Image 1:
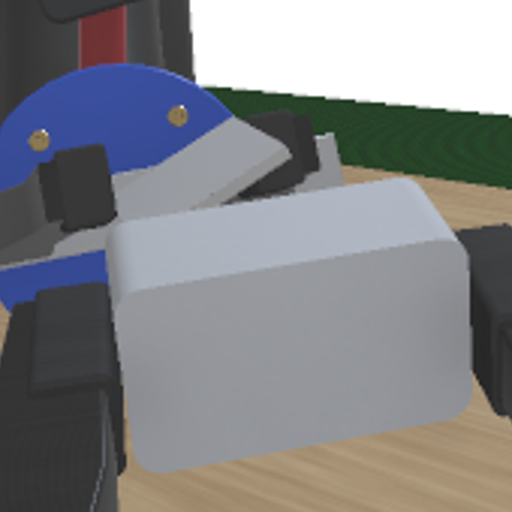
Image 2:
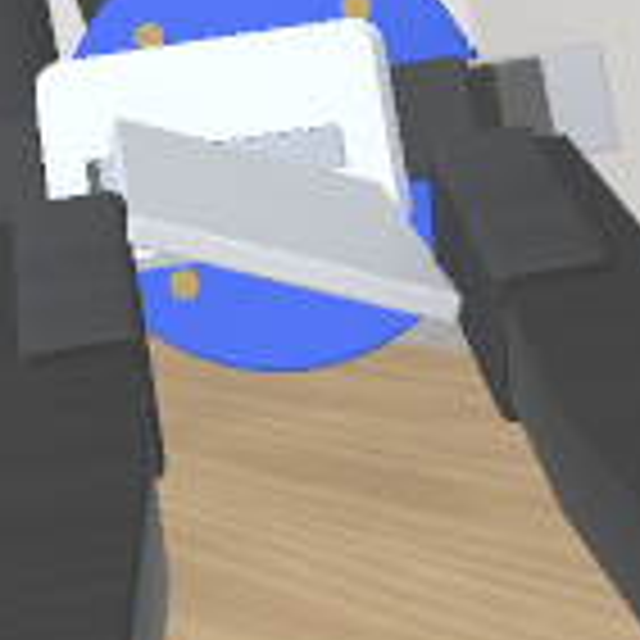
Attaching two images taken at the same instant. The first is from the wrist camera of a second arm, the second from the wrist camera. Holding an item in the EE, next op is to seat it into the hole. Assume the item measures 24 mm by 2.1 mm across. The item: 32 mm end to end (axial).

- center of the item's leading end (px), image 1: (215, 199)
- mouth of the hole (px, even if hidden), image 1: (277, 290)
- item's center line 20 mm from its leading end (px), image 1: (188, 174)
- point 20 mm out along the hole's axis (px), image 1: (247, 212)
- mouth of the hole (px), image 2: (215, 164)
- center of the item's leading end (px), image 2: (245, 160)
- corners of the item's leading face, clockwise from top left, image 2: (115, 116), (379, 181), (373, 204), (109, 139)
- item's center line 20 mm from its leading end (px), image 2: (273, 223)
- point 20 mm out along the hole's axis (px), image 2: (207, 165)
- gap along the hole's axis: 25.1 mm
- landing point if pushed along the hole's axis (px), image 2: (249, 159)
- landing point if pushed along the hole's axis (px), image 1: (247, 295)
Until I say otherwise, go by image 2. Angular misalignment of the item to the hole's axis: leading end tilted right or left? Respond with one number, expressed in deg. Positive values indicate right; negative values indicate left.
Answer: -7.3
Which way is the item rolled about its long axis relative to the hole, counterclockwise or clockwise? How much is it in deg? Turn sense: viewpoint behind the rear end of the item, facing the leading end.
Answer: 23.1° clockwise
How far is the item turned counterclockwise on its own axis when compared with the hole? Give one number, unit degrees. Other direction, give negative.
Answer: -23.1
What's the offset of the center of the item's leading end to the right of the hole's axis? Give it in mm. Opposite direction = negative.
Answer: +3.5
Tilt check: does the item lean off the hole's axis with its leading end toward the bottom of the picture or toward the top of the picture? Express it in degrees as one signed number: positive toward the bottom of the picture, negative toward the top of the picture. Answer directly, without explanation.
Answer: -13.3
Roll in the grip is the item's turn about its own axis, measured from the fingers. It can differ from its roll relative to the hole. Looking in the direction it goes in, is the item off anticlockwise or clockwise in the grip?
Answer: clockwise
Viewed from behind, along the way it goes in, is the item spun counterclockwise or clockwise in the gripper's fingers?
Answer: clockwise
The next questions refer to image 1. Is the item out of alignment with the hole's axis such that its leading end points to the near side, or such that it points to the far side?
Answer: near side
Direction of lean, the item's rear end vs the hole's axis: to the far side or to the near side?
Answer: far side
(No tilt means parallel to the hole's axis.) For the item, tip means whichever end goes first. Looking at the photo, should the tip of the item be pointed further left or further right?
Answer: It should be pointed further left.
